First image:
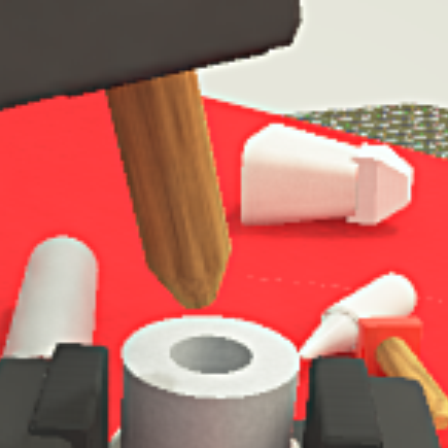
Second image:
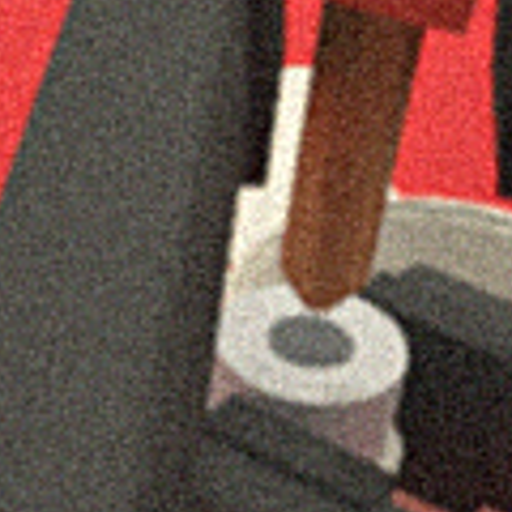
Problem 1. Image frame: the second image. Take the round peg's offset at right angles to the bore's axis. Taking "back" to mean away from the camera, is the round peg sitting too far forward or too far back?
too far forward
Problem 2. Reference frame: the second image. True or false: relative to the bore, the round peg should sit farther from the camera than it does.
True
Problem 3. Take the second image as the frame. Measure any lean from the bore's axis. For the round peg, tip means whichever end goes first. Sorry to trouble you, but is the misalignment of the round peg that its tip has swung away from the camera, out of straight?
Yes
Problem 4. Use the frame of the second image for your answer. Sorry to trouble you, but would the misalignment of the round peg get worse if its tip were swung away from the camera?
Yes
